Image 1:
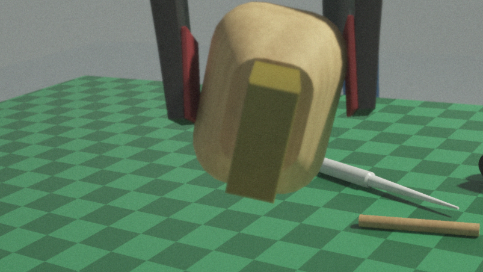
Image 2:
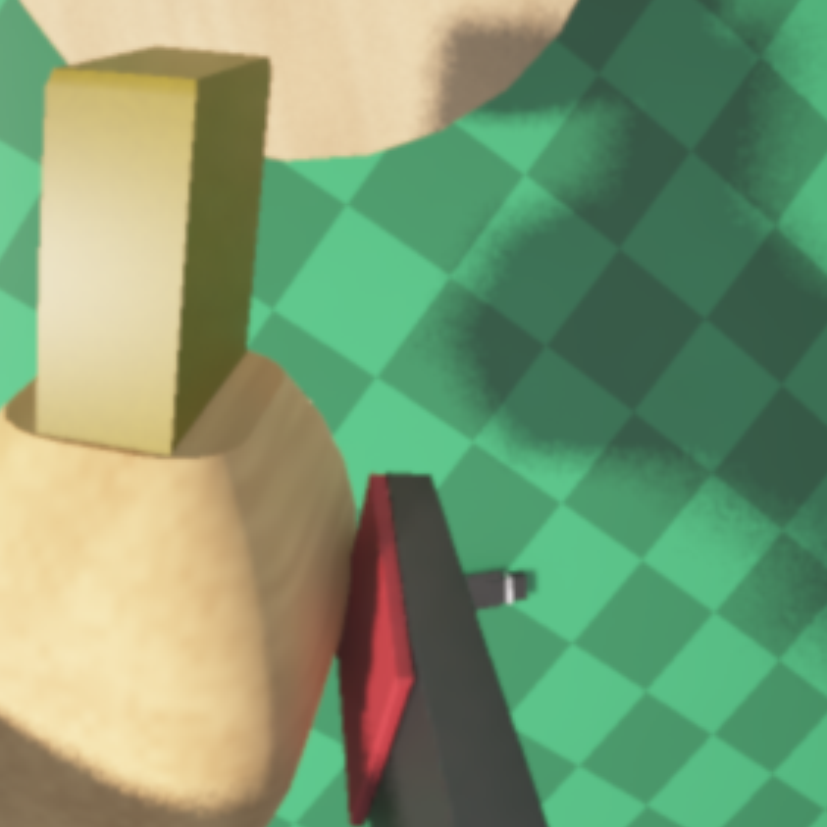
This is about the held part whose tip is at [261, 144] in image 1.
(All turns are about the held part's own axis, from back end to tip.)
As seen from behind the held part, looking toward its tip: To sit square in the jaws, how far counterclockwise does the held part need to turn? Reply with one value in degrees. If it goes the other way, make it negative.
-16

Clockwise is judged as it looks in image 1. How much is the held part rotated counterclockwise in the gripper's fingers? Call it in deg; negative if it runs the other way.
-16

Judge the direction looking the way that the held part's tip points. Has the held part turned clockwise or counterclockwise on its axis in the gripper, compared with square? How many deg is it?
counterclockwise, 16 degrees

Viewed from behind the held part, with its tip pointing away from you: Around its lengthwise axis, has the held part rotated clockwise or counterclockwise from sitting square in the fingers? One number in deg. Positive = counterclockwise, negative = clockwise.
16
